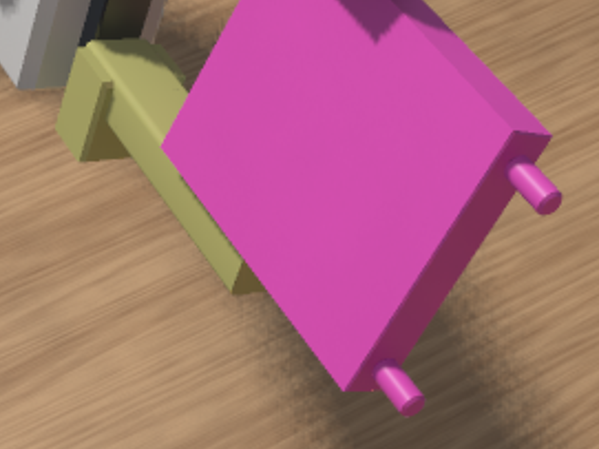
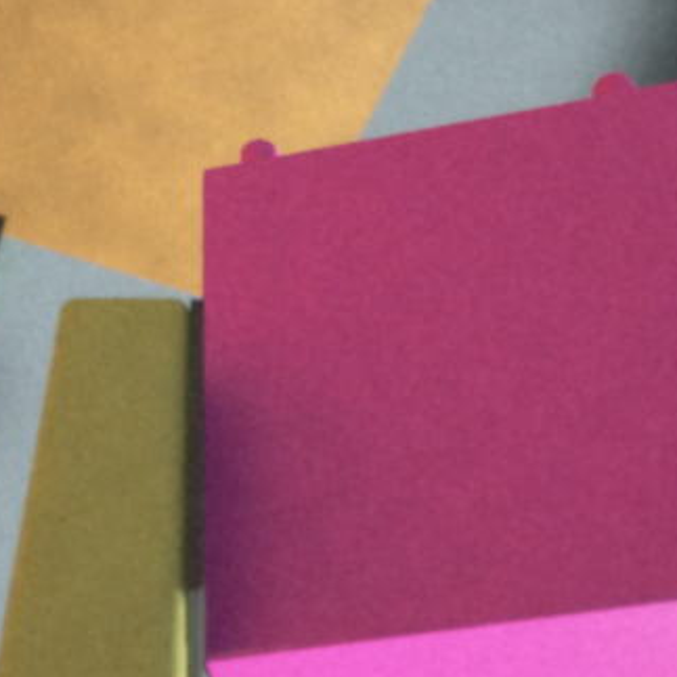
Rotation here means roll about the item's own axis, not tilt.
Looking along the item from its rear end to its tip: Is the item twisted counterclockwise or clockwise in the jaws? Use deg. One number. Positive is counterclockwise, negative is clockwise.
12

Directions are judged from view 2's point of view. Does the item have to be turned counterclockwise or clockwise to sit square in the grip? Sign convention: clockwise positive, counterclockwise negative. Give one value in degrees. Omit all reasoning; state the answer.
12

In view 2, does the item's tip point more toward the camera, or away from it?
away
